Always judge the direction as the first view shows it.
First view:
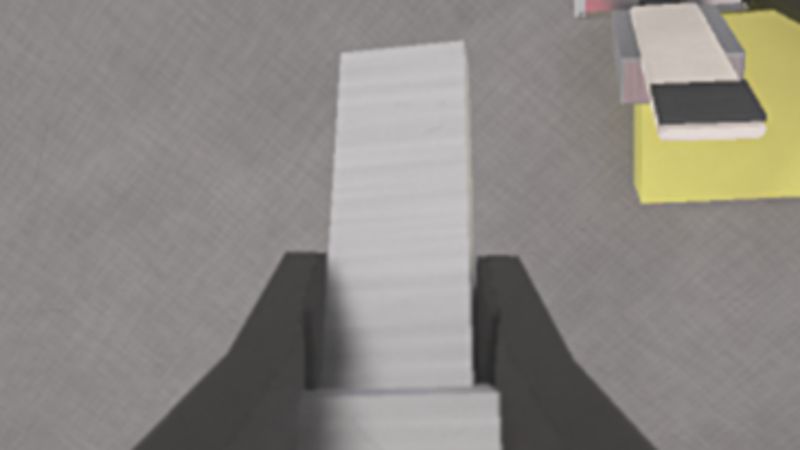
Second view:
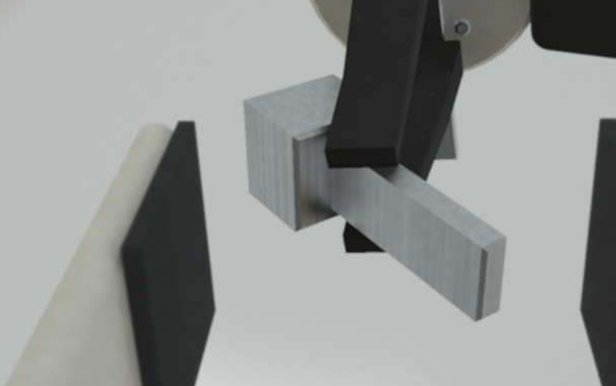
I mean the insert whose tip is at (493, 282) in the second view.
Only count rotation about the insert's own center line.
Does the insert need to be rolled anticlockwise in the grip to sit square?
no
